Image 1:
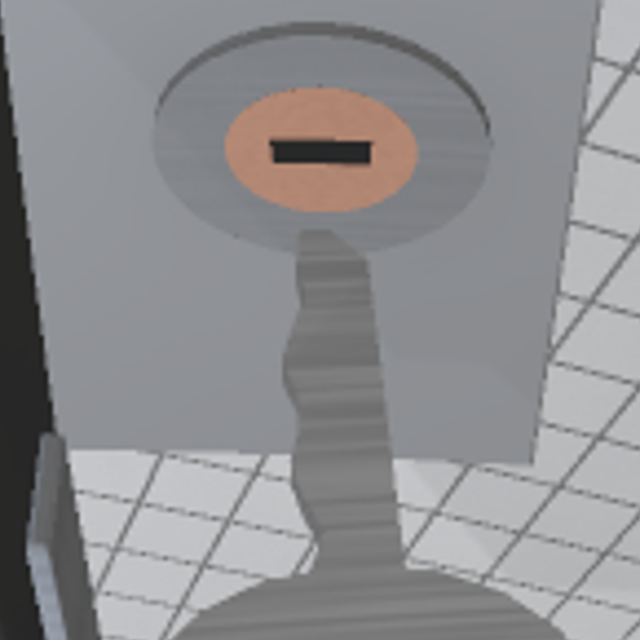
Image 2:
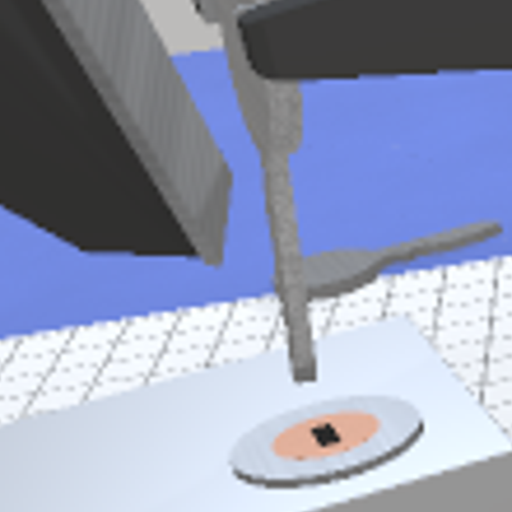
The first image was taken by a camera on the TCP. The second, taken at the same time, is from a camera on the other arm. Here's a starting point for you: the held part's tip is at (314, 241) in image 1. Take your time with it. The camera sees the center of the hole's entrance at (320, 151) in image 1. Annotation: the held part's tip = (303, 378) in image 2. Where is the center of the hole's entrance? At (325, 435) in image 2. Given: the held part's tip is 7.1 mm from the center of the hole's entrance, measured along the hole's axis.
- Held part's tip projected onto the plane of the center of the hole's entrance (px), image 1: (320, 158)

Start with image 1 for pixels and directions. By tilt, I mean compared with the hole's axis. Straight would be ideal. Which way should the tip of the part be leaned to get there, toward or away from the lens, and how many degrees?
Toward the lens, 6°
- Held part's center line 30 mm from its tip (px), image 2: (266, 114)
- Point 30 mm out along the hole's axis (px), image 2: (254, 175)
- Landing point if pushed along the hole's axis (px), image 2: (320, 437)
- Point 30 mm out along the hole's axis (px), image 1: (293, 546)

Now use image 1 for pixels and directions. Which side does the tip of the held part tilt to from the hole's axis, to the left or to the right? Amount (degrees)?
Left, 7°

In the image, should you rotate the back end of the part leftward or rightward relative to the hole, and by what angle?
Leftward, 7°
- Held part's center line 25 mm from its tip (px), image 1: (347, 557)

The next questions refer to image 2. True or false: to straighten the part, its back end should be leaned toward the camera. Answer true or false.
false

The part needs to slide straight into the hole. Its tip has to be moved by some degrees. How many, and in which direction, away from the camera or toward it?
7 degrees, toward the camera.

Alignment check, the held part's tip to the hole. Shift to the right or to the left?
Right

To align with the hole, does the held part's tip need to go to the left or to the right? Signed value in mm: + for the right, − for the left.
1
